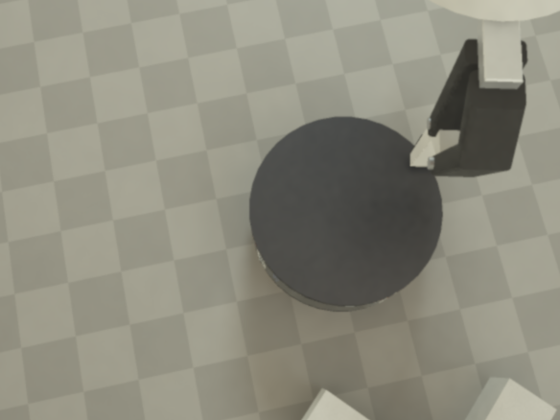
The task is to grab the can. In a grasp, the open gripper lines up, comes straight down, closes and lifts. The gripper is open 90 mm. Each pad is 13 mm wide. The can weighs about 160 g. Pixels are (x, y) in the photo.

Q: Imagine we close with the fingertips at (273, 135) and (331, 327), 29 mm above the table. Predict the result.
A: It's held firmly, and lifts cleanly.
